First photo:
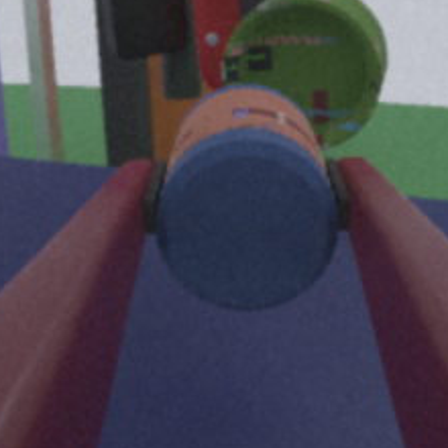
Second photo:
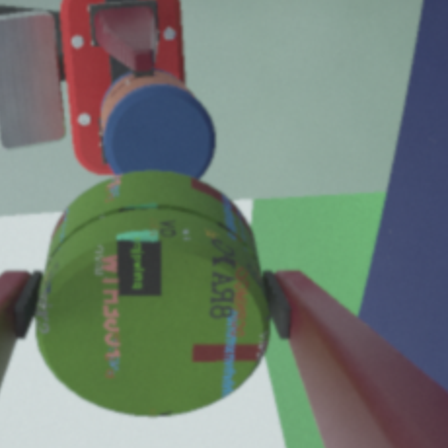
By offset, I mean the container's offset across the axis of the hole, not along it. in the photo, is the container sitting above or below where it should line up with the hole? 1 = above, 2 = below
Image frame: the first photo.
2
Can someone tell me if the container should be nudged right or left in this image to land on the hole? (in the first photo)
It should be nudged right.
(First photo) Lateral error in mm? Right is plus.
-3 mm
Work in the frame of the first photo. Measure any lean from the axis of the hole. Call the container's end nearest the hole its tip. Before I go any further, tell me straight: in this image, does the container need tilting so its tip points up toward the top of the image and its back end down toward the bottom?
Yes
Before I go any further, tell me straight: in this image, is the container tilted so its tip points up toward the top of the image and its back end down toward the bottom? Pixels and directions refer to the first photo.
No
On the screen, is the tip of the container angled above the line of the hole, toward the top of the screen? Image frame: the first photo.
No
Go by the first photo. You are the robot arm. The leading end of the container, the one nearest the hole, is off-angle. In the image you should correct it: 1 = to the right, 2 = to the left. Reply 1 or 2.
1
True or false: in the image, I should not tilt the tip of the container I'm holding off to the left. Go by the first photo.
True
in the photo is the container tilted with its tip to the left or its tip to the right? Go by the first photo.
left
